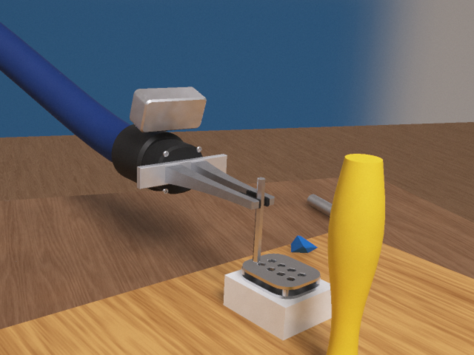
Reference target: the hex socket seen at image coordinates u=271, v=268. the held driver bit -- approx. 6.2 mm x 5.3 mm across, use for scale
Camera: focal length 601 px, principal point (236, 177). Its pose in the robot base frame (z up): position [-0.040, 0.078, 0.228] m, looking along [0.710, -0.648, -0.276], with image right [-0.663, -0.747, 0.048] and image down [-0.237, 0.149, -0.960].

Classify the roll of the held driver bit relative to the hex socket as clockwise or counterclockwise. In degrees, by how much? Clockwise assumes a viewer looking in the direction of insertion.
Hard to tell from this view: probably between 26° clockwise and 31° counterclockwise. I'd look again from closer, or from another side.

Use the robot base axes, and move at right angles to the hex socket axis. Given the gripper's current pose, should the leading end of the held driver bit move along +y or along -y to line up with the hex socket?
-y

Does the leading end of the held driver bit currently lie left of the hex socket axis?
yes

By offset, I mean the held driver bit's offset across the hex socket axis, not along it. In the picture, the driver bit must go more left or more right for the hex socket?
More right

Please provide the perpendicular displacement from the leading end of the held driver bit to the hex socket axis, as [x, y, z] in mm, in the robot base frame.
[-6.5, -9.9, 0.0]

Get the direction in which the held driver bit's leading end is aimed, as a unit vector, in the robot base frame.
[0.00, 0.00, -1.00]

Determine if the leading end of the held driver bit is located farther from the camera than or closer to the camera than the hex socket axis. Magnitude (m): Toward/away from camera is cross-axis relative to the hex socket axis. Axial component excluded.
closer, 0.0025 m

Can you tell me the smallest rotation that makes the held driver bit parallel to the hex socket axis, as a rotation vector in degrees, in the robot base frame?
[0, 0, 0]

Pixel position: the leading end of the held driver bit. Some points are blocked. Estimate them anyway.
(256, 261)

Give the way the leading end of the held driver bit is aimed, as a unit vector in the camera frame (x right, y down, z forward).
[-0.05, 0.96, 0.28]

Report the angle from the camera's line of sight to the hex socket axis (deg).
66°

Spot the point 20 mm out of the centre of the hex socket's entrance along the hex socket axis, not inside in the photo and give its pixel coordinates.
(272, 244)

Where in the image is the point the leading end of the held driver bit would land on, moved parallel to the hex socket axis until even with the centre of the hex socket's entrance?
(255, 269)
